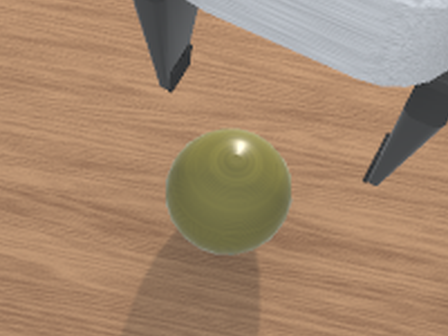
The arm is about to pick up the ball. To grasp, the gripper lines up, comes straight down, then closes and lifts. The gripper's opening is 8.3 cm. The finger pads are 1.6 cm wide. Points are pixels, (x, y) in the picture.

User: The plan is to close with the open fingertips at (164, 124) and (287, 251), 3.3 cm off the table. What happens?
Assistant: It's held firmly, and lifts cleanly.
